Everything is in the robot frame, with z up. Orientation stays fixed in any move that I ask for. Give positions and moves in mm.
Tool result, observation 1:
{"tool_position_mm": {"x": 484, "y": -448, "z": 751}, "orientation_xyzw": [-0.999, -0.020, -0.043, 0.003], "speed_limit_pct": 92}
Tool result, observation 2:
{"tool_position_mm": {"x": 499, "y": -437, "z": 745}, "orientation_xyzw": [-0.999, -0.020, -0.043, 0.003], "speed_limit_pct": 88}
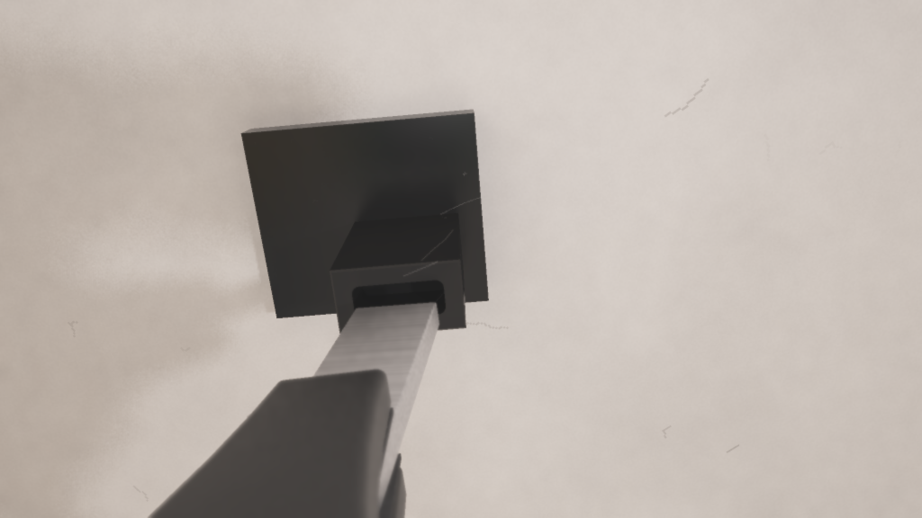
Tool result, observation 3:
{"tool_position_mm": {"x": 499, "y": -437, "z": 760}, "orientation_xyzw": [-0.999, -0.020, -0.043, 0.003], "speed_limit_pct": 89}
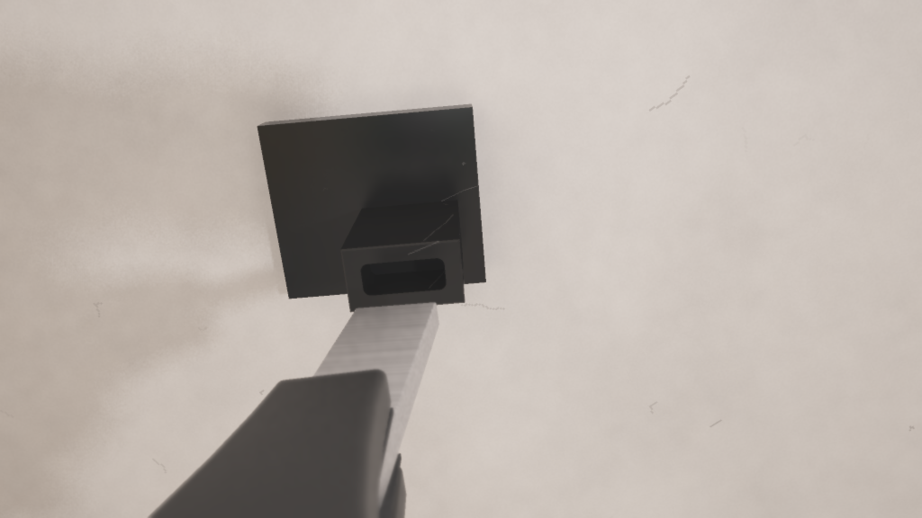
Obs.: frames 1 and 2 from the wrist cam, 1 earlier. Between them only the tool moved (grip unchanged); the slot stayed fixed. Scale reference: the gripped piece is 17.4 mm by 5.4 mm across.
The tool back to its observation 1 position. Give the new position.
{"x": 484, "y": -448, "z": 751}
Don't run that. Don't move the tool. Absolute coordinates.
{"x": 499, "y": -437, "z": 760}
